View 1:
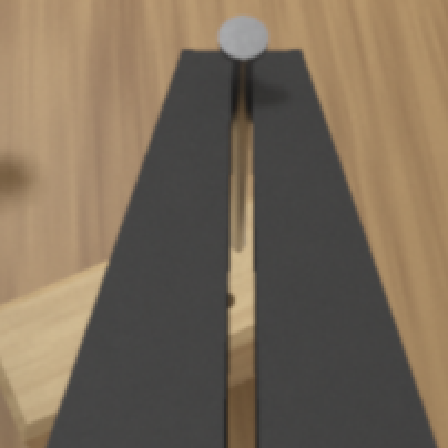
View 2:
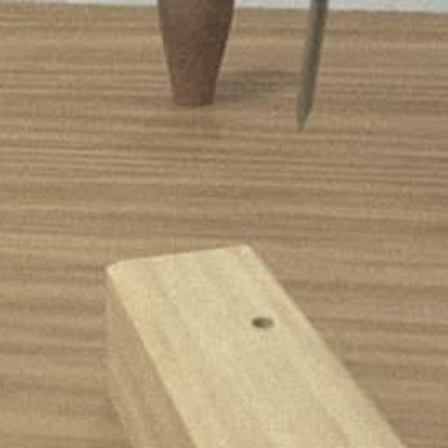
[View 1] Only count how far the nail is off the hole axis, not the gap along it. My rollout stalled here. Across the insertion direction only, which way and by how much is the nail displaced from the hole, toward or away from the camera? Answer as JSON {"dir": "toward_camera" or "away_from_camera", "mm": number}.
{"dir": "toward_camera", "mm": 2.4}
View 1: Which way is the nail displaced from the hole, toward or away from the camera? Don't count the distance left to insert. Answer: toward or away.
toward
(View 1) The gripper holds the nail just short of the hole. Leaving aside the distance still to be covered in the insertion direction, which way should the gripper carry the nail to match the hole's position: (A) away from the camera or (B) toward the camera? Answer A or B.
A
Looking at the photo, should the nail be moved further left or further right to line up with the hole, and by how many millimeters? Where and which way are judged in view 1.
Further left, 2.0 mm
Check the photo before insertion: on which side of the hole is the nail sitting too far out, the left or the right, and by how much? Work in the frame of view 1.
The right, 2.0 mm
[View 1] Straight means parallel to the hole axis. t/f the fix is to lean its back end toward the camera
false
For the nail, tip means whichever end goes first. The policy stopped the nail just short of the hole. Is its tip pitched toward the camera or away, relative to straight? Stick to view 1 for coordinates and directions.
Its tip is pitched away from the camera.
